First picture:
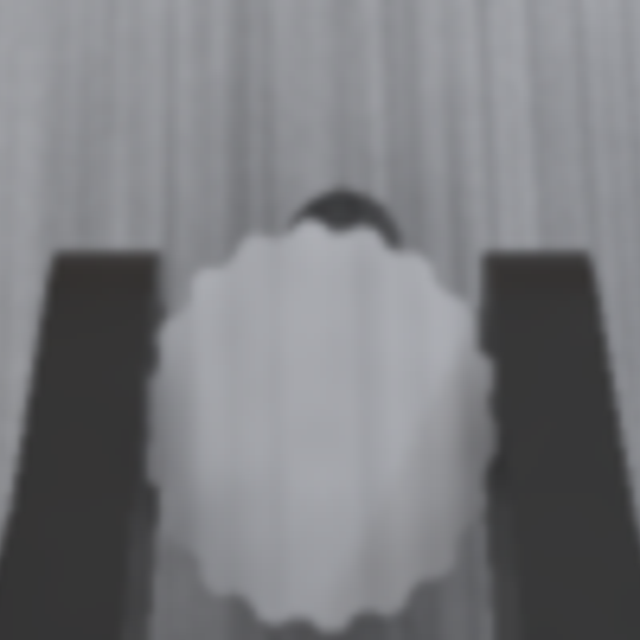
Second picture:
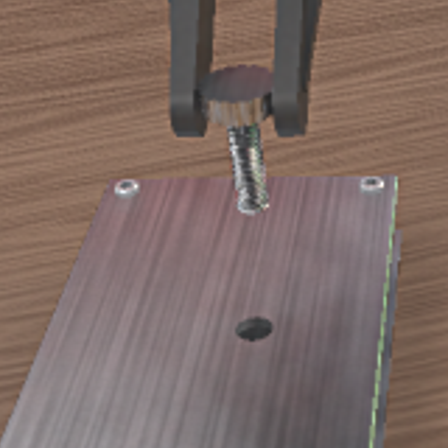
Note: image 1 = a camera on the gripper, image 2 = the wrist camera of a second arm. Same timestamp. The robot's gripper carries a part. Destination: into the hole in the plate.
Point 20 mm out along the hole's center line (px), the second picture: (243, 243)
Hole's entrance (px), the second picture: (254, 328)
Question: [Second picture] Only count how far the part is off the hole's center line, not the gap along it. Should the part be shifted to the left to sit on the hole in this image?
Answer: Yes
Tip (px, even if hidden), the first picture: (323, 390)
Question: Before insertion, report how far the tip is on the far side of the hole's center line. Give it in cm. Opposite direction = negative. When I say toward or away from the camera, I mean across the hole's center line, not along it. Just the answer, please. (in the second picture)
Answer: 0.6
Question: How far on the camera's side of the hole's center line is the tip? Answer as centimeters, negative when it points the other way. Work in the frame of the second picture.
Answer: -0.6
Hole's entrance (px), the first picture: (343, 254)
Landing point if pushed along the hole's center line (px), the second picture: (265, 307)
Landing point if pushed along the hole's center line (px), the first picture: (325, 373)
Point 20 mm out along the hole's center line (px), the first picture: (344, 249)
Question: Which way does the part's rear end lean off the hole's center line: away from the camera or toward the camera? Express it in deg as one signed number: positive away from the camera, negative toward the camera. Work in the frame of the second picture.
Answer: 0.0
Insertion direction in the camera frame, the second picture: [0.07, 0.84, 0.53]
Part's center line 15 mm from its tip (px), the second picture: (244, 136)
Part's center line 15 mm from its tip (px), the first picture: (321, 405)
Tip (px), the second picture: (252, 205)
